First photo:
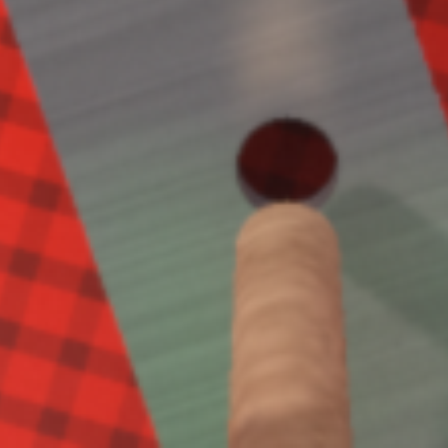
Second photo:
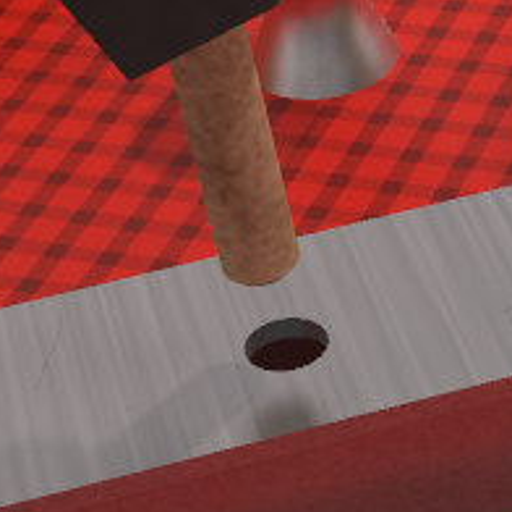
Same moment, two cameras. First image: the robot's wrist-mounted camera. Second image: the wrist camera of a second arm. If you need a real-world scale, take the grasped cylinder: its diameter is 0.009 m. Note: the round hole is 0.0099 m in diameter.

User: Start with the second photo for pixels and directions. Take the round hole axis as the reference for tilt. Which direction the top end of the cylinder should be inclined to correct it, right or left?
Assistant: It should be inclined to the right.

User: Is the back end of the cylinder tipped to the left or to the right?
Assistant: left

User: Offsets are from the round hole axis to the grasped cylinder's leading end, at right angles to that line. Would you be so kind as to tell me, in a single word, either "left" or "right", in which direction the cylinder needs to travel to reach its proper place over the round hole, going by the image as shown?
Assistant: right

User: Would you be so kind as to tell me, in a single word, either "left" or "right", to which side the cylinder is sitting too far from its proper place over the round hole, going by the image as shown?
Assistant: left

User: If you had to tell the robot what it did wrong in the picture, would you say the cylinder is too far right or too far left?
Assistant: I'd say it's too far left.
